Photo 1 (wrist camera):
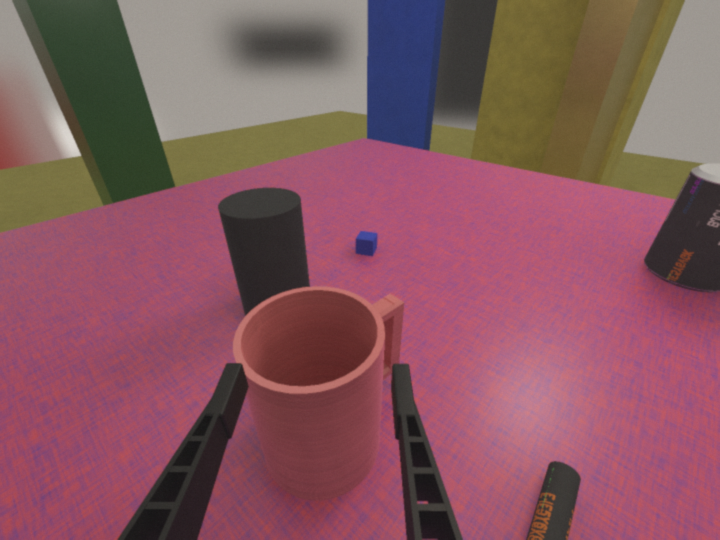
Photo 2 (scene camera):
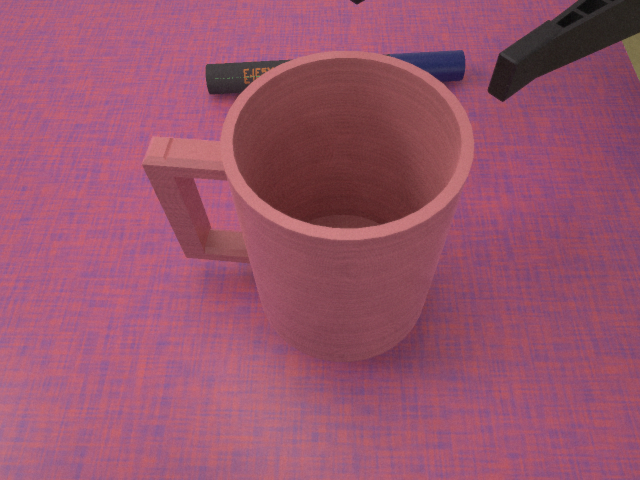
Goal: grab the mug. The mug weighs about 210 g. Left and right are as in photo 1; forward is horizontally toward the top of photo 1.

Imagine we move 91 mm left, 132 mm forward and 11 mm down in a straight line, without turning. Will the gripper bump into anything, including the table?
Yes.
